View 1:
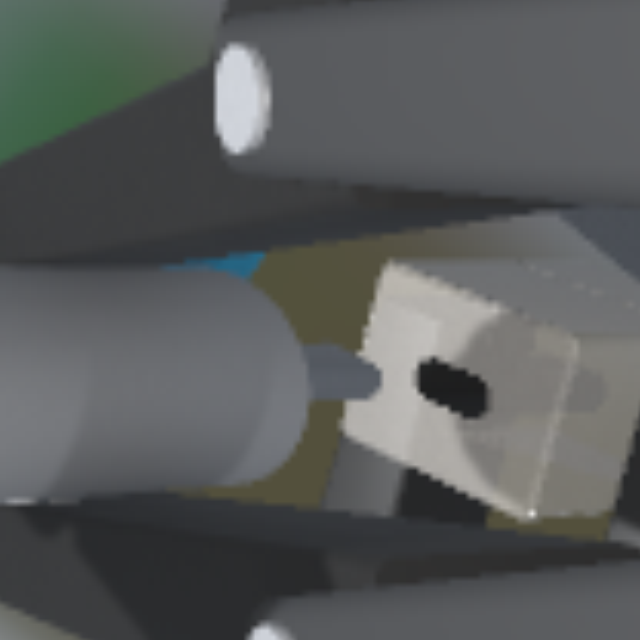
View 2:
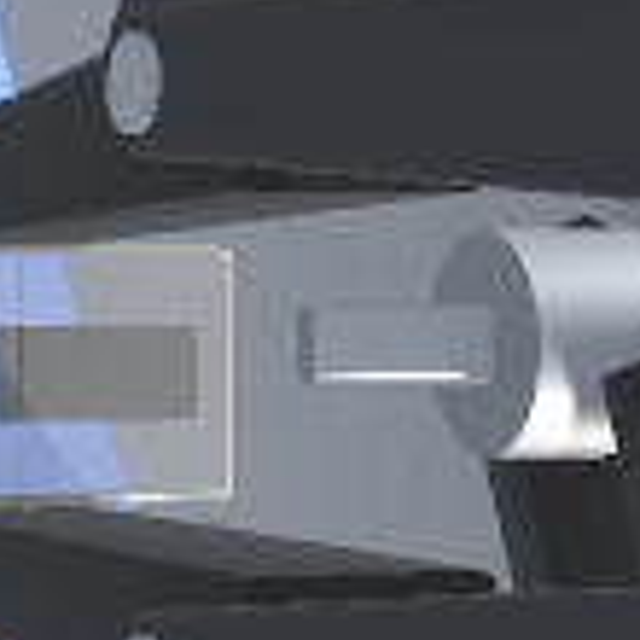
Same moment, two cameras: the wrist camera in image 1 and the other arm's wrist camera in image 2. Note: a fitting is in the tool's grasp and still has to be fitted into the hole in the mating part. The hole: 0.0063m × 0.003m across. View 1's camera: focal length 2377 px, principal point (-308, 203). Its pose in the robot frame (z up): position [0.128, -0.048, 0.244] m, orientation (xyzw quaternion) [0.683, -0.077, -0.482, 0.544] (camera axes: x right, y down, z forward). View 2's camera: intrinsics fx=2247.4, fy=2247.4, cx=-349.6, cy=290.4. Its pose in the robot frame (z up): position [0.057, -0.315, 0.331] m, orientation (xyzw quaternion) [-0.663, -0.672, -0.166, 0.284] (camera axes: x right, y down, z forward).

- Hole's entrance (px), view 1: (452, 388)
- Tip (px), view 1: (349, 370)
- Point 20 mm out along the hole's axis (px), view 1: (256, 397)
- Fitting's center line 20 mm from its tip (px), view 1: (140, 378)
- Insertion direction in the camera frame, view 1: [0.81, 0.02, 0.58]
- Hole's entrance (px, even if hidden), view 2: (187, 372)
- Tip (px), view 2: (305, 345)
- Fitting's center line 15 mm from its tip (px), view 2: (502, 342)
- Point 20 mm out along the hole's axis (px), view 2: (456, 368)
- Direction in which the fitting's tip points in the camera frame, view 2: [-0.98, 0.01, -0.21]
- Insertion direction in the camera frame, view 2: [-0.98, 0.01, -0.21]
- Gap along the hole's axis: 9.1 mm
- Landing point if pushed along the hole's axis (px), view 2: (181, 346)
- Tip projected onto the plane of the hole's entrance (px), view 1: (435, 367)
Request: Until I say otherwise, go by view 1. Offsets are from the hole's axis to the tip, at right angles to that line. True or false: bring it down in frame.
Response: True
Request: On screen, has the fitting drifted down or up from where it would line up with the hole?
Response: Up
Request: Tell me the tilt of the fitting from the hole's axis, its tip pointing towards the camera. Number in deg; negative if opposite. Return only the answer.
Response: 0.0
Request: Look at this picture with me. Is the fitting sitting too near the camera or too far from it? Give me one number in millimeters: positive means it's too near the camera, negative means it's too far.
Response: -1.3 mm
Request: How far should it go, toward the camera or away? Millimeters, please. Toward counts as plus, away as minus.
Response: +1.3 mm
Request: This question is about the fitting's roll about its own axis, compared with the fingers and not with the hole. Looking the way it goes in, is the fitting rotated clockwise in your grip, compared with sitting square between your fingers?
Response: Yes
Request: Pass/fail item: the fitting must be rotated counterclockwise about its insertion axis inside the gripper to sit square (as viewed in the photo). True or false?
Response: True
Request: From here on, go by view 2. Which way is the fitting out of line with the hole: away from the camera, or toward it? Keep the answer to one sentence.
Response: It is out of line away from the camera.
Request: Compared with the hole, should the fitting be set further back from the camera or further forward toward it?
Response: Further forward
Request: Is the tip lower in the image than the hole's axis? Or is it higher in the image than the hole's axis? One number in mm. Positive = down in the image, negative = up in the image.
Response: -1.8
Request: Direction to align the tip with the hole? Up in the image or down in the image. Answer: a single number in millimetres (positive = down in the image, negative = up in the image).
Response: +1.8
